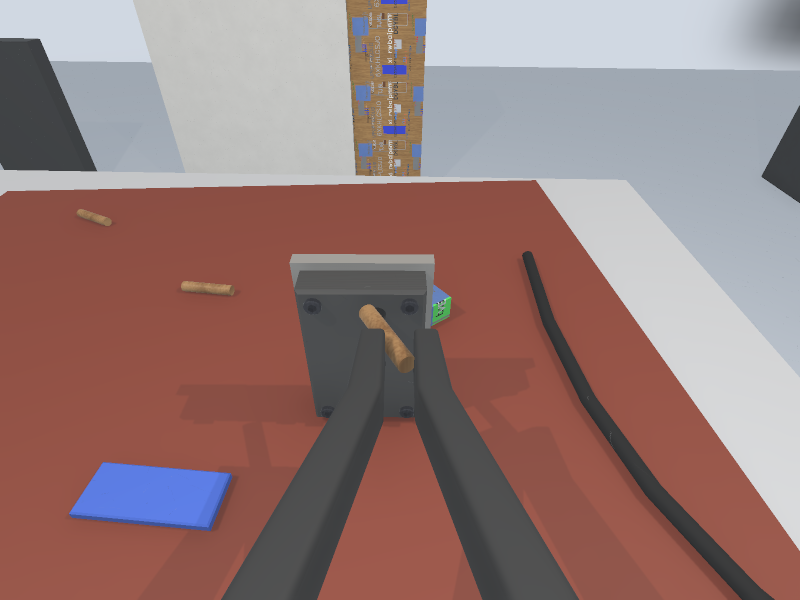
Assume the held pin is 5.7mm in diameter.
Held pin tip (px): (366,312)
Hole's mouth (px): (376,314)
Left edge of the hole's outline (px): (367,314)
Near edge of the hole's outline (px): (377,307)
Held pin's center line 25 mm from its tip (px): (401,357)
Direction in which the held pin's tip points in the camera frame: [-0.45, -0.49, 0.74]
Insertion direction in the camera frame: [0.00, -0.63, 0.78]
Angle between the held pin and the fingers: 27 degrees
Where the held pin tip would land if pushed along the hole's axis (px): (367,308)
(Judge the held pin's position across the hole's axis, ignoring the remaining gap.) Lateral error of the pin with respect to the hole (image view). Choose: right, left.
Left
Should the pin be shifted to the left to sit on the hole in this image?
No
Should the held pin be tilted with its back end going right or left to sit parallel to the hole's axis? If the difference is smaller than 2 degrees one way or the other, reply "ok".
Left
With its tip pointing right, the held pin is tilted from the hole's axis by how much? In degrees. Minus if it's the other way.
-26
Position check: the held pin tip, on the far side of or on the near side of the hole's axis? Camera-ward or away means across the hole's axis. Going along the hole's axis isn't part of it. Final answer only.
Near side
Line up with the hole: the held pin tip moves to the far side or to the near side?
Far side
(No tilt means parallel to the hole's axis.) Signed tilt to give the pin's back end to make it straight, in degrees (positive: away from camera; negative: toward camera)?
+8°
